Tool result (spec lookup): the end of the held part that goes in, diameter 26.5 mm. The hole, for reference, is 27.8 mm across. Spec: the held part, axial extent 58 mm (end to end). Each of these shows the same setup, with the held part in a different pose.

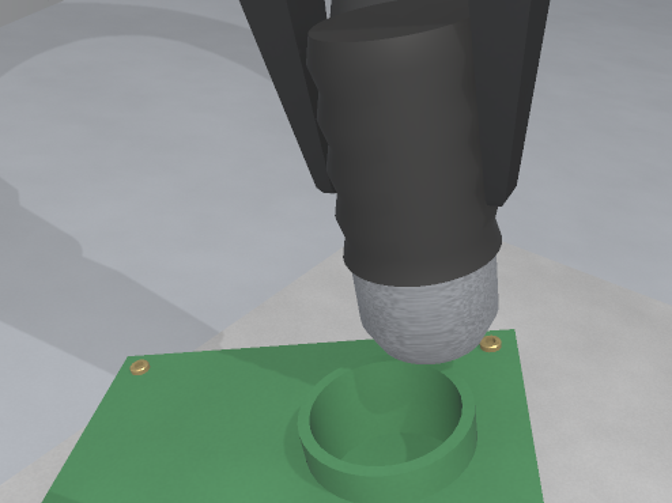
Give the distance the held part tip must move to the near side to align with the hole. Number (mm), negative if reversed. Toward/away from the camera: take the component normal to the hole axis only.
17.0

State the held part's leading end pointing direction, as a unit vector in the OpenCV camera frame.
[0.16, 0.81, 0.56]

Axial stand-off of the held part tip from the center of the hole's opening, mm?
3.4 mm

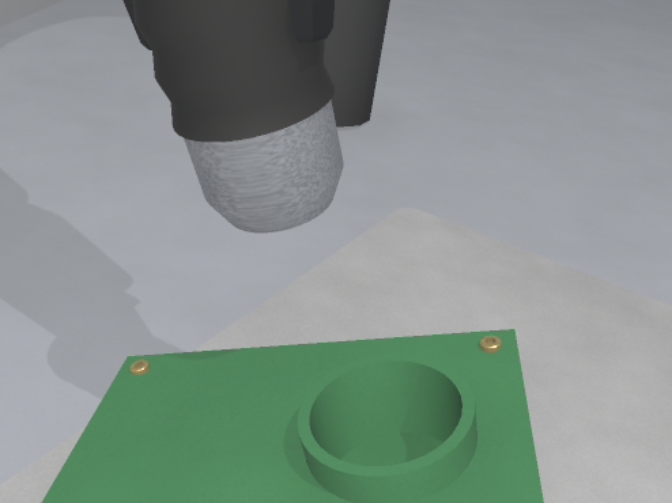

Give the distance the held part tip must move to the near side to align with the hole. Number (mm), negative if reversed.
29.1

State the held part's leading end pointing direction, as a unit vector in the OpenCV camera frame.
[0.18, 0.76, 0.63]

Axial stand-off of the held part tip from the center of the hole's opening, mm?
30.5 mm

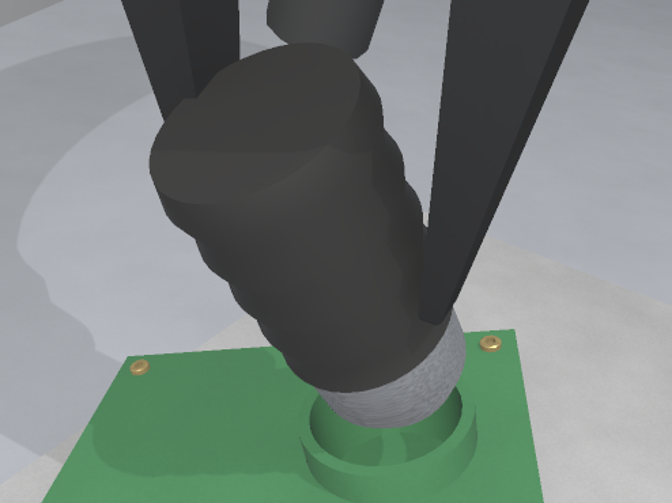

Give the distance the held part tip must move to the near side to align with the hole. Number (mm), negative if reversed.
1.8

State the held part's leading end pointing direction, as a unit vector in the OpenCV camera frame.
[0.35, 0.56, 0.75]

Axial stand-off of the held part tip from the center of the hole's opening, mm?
5.8 mm

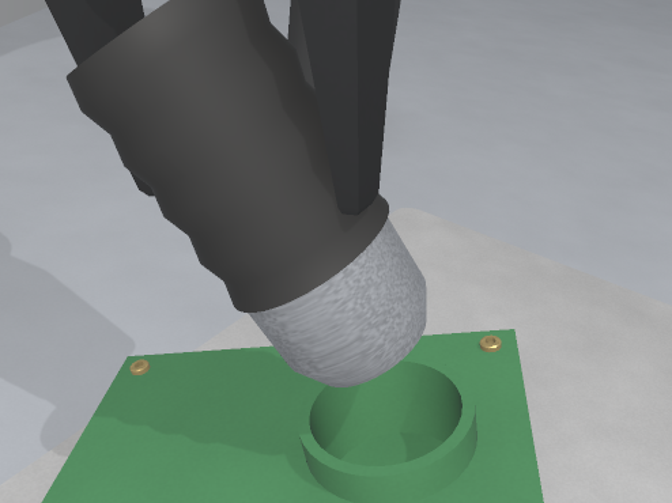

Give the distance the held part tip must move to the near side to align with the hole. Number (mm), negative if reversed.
-0.1

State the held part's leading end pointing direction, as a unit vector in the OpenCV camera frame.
[0.51, 0.74, 0.44]

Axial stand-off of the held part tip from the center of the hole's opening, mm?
15.1 mm

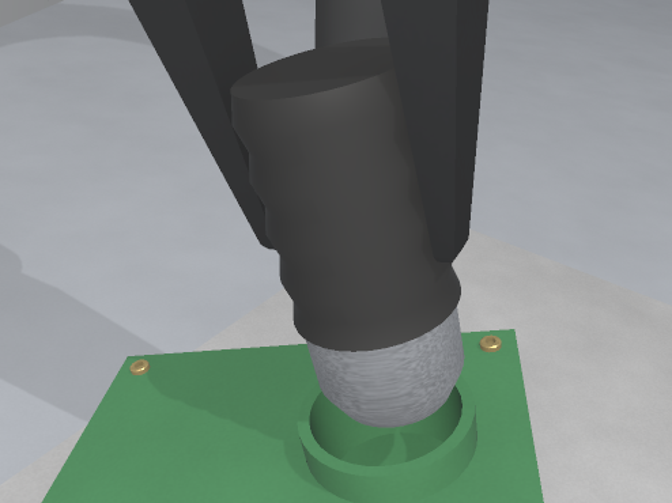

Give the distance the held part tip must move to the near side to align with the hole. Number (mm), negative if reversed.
3.8

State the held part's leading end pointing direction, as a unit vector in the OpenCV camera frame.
[0.21, 0.81, 0.54]

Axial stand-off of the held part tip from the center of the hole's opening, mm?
1.2 mm

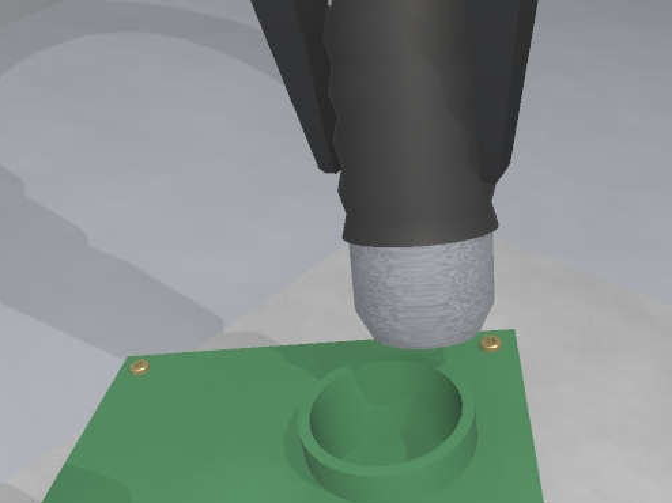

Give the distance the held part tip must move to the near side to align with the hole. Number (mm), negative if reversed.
15.1

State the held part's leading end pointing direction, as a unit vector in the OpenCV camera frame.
[0.10, 0.94, 0.32]

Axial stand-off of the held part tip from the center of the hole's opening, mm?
5.2 mm

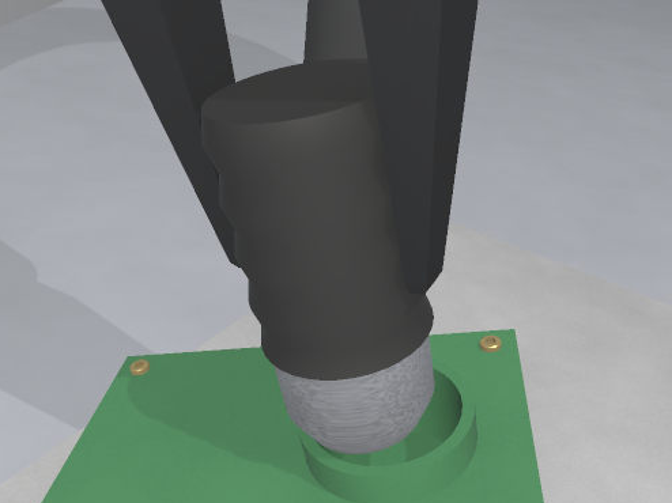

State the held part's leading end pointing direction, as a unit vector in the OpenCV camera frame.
[0.16, 0.81, 0.56]

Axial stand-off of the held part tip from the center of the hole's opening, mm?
0.1 mm

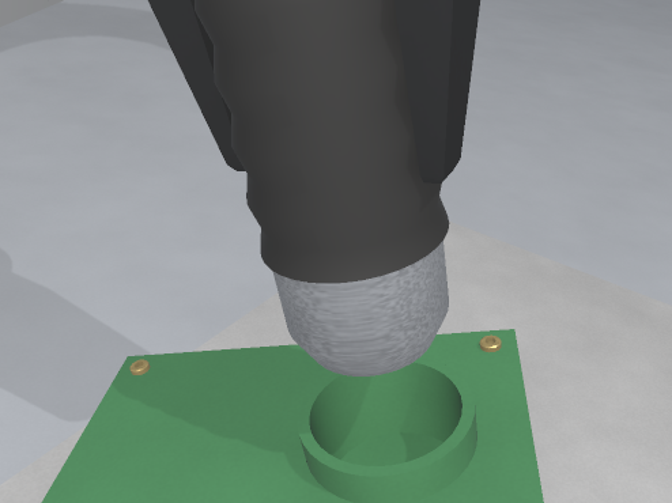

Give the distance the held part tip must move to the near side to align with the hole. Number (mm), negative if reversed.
0.0

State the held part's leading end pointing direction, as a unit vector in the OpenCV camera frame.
[0.16, 0.81, 0.56]

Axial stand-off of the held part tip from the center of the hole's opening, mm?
16.3 mm
